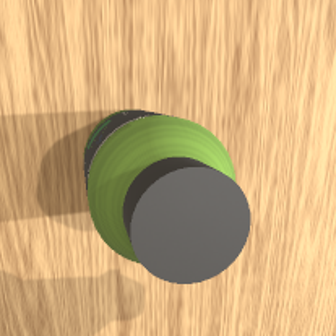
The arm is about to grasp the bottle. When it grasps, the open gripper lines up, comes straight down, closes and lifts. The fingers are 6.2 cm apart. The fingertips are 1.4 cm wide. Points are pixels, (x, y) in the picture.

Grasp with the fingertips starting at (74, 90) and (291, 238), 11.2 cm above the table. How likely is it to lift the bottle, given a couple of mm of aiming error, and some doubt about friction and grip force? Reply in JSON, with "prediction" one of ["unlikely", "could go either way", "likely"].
{"prediction": "could go either way"}
